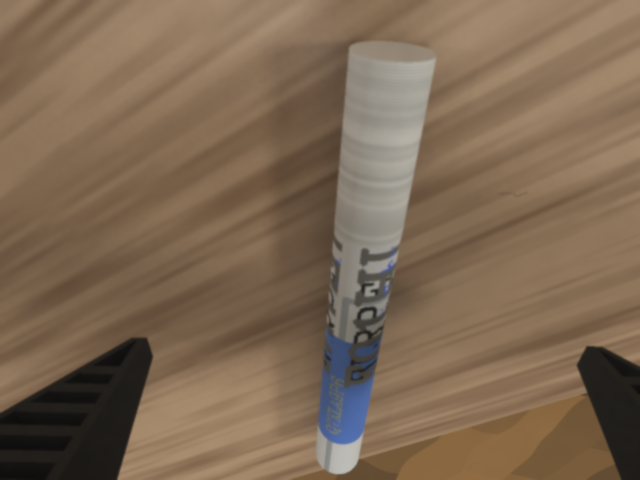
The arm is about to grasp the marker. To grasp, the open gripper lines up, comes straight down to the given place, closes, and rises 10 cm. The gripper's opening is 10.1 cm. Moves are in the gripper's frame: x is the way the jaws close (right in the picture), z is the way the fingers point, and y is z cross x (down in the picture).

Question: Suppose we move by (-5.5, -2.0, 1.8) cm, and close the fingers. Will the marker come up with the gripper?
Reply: No.
